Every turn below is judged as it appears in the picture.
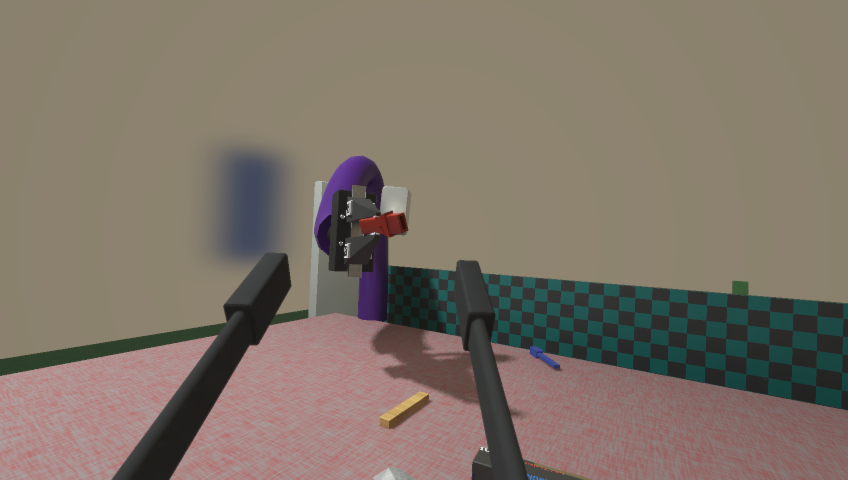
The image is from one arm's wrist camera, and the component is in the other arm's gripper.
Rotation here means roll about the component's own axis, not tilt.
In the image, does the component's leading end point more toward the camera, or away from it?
Toward

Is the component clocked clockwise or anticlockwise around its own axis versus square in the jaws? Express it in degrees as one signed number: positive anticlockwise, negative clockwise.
23
